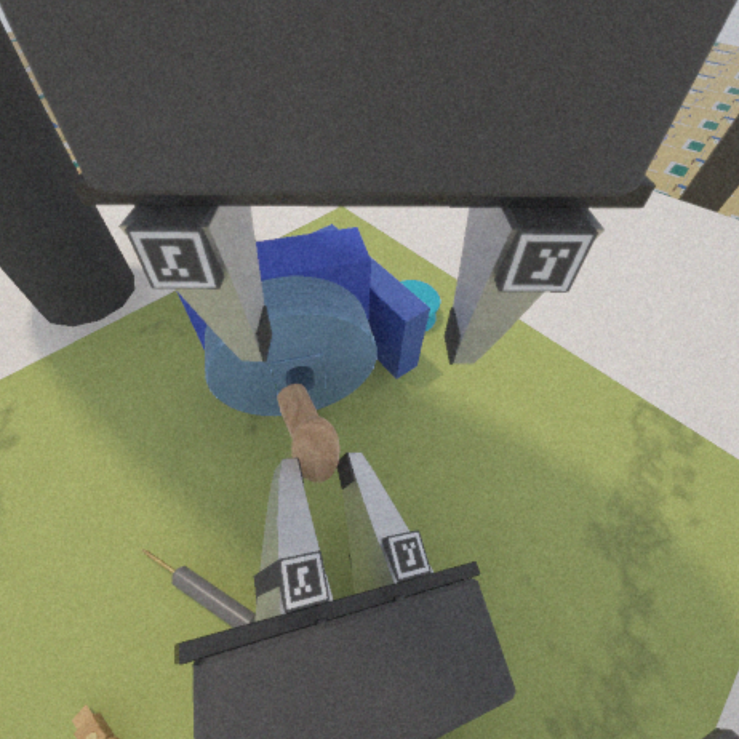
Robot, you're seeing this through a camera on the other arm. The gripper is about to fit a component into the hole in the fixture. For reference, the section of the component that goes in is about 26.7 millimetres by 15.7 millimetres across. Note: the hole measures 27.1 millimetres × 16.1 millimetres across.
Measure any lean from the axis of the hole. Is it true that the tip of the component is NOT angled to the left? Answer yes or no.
no
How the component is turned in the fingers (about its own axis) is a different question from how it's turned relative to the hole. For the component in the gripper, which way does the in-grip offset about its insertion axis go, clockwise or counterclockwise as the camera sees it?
counterclockwise
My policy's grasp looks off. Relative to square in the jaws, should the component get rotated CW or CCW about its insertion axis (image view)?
CW
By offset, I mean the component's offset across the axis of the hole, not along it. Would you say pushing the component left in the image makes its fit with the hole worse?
Yes
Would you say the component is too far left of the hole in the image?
Yes
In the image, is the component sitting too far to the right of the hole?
No
